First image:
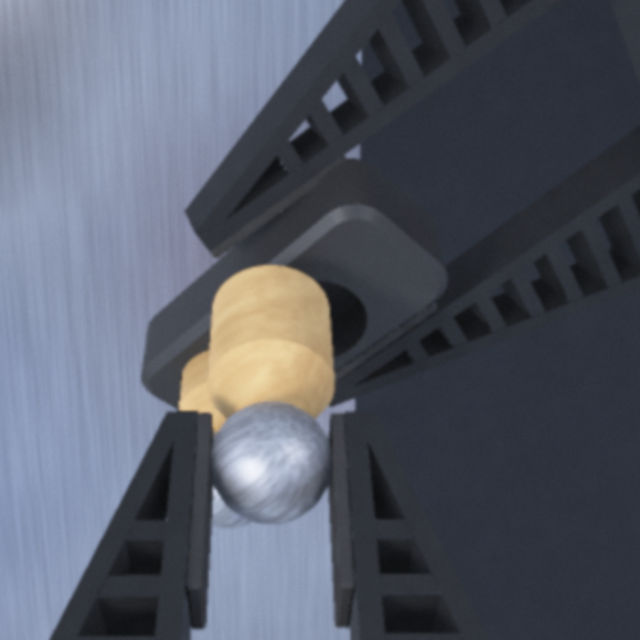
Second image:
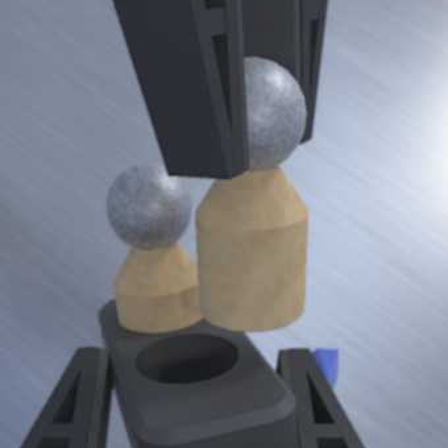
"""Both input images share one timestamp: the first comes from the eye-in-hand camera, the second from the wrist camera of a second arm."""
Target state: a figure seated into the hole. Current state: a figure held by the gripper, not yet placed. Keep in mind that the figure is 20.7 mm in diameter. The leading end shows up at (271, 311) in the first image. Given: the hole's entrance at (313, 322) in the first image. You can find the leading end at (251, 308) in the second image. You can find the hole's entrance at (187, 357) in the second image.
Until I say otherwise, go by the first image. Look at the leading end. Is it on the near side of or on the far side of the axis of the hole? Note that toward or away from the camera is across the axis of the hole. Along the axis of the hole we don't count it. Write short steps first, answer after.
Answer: The first image: leading end at (271, 311), hole at (313, 322)
The second image: leading end at (251, 308), hole at (187, 357)
Let g be the gap along the axis, d the offset away from the first image's camera, and s the offset to the right in the first image
s ≈ -7.8 mm
In the first image it looks -2.3 mm out along the axis: 0.68 g + 0.73 d + 0.02 s = -2.3
In the second image it looks 13.7 mm across the axis (right is positive): -0.83 d - 0.56 s = 13.7
Solving: g = 8.9 mm, d = -11.2 mm
Final answer: Near side
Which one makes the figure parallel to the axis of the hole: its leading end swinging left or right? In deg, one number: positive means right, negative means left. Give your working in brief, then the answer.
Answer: Leading end at (271, 311)
30 mm back along its center line: (271, 432)
If it were straight, that would be at (270, 440)
The difference has a component of 1.0 px right
At about 6.4 px/mm, that's 1.0 / 6.4 = 0.2 mm
Its tail end leans asin(0.2 / 30) = 0° that way
Final answer: 0
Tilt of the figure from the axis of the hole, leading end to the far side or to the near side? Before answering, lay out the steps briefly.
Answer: If it were straight, the figure would be seen about 42° from end-on
It's seen about 39° from end-on
Its tail end leans 42 - 39 = 3° to the near side, so its leading end points to the far side
Final answer: Far side
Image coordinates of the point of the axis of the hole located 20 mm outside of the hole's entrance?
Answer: (316, 398)
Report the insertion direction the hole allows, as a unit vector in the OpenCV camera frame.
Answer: [-0.03, -0.75, 0.66]
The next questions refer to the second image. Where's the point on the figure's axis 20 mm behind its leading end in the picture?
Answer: (251, 209)
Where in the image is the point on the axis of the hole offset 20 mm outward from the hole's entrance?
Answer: (176, 264)
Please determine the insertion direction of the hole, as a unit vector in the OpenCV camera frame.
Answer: [0.08, 0.88, 0.46]
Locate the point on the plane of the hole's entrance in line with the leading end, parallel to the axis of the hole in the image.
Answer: (254, 349)
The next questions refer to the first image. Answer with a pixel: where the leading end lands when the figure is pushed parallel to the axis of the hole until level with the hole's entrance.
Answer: (271, 278)
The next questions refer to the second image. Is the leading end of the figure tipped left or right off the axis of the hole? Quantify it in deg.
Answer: Left, 3 degrees
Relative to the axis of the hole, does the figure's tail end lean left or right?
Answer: Right
